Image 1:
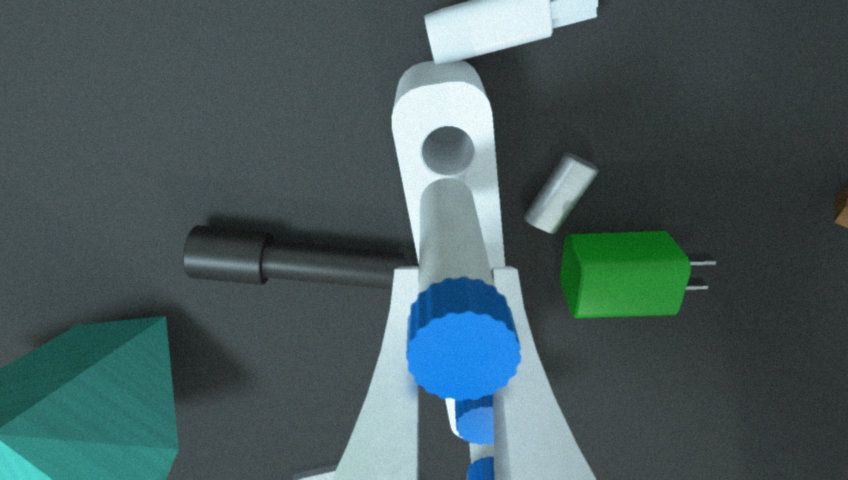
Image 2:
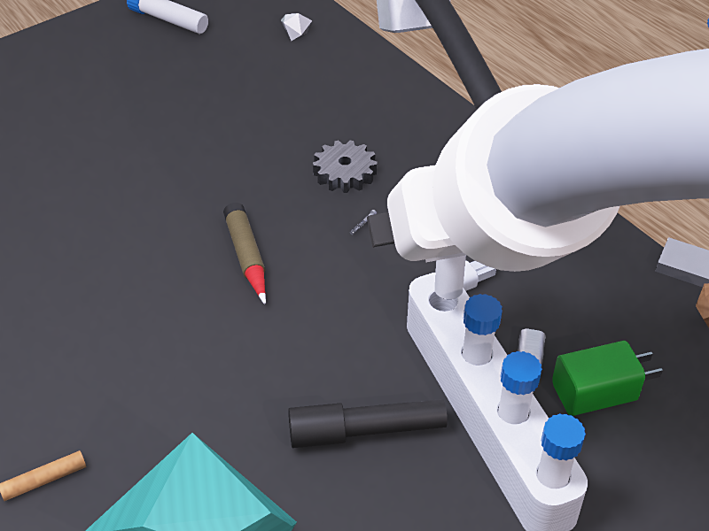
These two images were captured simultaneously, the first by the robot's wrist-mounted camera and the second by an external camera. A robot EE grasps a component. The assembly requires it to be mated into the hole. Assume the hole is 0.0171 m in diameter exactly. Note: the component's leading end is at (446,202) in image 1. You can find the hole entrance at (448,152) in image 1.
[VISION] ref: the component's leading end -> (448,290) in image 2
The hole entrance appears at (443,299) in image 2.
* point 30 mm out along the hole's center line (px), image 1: (452,193)
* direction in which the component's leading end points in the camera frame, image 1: [-0.01, -0.46, 0.89]
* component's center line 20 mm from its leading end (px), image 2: (450,265)
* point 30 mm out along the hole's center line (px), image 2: (447,264)
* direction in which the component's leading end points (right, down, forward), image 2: [0.00, 0.73, 0.68]
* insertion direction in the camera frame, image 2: [-0.01, 0.69, 0.73]
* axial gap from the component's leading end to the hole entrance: 17.9 mm
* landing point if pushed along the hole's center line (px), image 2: (446,311)
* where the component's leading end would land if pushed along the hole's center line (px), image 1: (444,177)
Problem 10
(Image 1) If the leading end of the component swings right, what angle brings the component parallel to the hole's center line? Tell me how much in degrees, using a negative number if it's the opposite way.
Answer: 0.7
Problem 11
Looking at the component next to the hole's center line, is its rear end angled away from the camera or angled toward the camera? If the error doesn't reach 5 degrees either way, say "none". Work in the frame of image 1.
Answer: none
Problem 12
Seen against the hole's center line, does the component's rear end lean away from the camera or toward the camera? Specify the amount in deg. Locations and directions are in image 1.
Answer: toward, 3.9 degrees
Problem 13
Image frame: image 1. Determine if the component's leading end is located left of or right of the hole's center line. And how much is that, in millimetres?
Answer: left, 1.9 mm
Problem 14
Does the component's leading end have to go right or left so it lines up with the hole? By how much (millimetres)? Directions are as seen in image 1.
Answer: right, 1.9 mm
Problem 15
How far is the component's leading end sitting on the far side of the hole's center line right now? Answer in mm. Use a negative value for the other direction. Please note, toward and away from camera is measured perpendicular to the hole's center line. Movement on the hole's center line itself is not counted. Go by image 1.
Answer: 8.8
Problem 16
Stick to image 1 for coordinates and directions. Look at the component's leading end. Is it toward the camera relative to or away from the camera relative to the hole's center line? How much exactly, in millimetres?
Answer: away, 8.8 mm
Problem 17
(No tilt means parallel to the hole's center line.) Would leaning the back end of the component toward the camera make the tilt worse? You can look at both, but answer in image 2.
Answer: No
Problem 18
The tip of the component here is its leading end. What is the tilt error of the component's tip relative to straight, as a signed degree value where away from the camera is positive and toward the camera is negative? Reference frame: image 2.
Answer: -3.8°
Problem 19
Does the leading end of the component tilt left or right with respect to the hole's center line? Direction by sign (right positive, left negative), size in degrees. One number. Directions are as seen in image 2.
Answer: 1.2
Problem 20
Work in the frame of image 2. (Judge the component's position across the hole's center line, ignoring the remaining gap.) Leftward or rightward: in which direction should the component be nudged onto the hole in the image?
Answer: Leftward
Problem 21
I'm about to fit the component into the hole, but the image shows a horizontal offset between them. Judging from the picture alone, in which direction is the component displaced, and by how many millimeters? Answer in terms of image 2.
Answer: Right, 2.4 mm.
